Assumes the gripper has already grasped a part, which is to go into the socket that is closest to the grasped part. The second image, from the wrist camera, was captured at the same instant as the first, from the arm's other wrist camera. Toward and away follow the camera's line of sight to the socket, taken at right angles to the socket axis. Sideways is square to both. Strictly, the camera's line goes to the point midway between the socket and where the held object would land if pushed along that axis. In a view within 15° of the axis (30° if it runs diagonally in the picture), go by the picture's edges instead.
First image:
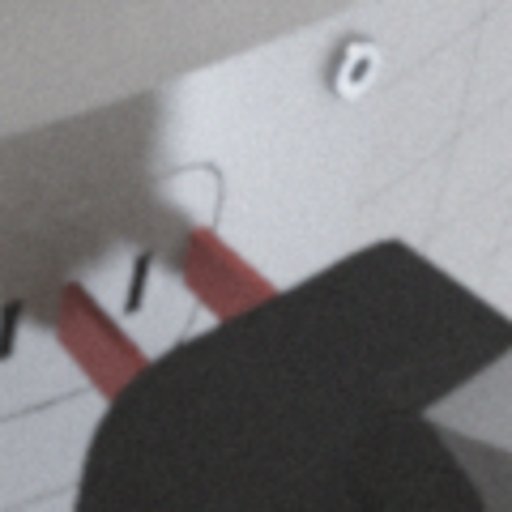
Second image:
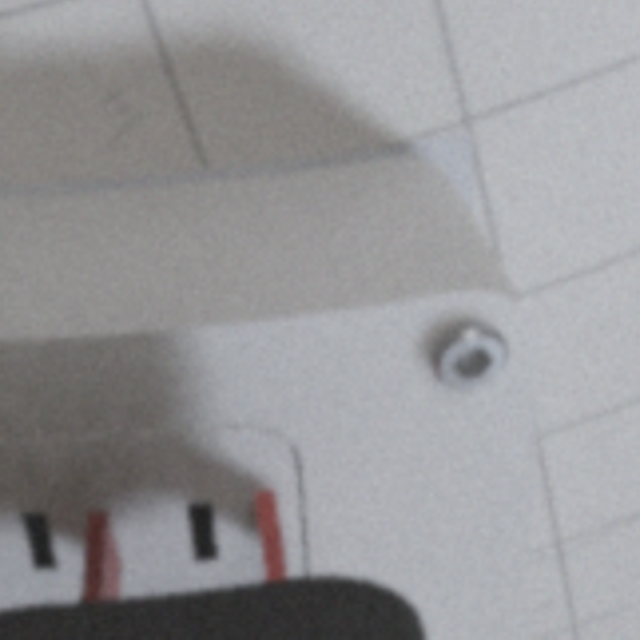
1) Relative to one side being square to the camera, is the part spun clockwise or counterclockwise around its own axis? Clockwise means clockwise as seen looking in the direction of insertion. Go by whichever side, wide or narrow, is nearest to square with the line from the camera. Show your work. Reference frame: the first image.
Across its tip, its midline runs from [57, 311] to [197, 249]
Square to the camera, that would run from [66, 340] to [191, 218]
So it's rolled about 35° clockwise
Answer: clockwise
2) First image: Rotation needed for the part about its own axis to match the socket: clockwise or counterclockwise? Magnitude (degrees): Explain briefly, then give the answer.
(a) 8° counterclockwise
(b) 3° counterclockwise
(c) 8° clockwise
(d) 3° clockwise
Across its tip, its midline runs from [57, 311] to [197, 249]
Matched to the socket, that would run from [57, 307] to [197, 253]
So it's rolled about 3° counterclockwise
Answer: d
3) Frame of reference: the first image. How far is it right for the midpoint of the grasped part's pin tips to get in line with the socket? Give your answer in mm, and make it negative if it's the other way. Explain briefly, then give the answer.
Tip at [129, 280], socket at [74, 308]
Gap along the axis ≈ 0.2 mm
Pushed straight in, it lands at [128, 279]
Its miss has a component of 60.0 px right
Scale that way ≈ 12.4 px/mm
Offset = 60.0 / 12.4 = 4.8 mm
Answer: -4.8
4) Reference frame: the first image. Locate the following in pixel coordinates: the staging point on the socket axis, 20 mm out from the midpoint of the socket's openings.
[197, 452]
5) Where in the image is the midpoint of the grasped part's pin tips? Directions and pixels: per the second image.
[187, 526]
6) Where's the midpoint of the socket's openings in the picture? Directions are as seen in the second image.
[121, 539]
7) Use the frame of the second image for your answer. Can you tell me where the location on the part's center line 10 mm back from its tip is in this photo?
[189, 613]
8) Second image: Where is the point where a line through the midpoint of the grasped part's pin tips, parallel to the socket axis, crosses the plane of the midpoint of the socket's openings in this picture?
[187, 525]
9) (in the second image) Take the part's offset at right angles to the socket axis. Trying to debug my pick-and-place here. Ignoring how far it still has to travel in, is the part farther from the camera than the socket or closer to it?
Closer
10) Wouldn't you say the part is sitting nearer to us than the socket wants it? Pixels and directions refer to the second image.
Yes
